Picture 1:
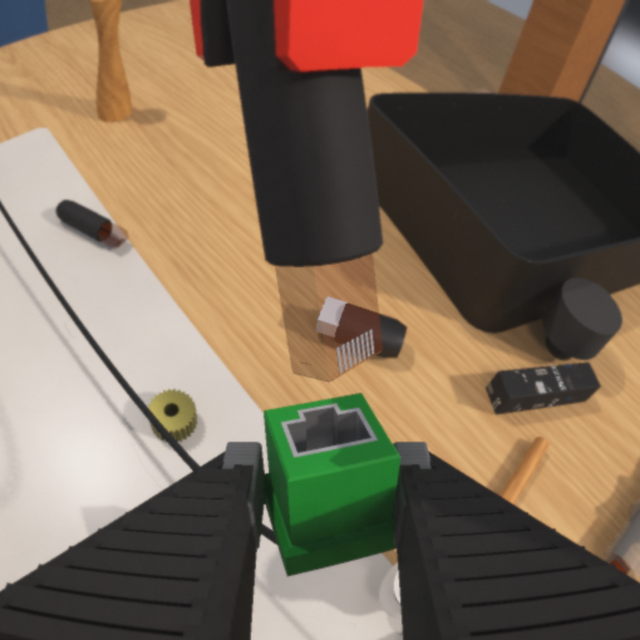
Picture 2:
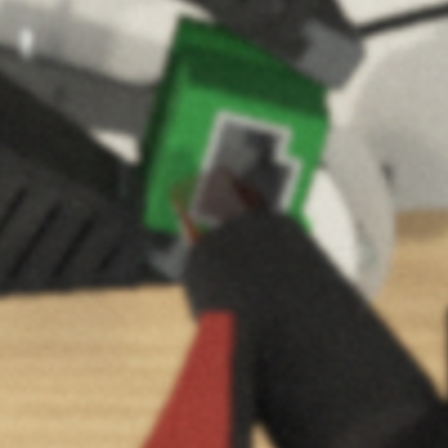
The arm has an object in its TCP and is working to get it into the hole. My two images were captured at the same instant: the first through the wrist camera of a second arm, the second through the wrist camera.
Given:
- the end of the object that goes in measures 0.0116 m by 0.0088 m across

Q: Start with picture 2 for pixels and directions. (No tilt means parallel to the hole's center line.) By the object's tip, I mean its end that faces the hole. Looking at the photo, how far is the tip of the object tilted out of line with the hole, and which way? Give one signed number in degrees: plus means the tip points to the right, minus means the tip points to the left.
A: -14°
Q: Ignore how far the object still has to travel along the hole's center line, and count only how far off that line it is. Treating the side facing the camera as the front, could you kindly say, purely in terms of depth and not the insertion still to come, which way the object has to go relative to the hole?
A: Toward the back
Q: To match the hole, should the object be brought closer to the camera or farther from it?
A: Farther
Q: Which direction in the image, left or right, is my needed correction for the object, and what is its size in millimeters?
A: Right, 3.4 mm
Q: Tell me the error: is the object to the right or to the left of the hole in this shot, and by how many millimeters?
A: To the left, 3.4 millimeters
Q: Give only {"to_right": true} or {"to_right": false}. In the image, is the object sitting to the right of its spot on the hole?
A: {"to_right": false}
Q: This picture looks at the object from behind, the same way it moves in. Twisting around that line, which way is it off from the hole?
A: Counterclockwise.
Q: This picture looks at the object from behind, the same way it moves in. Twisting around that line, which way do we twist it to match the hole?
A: Clockwise.
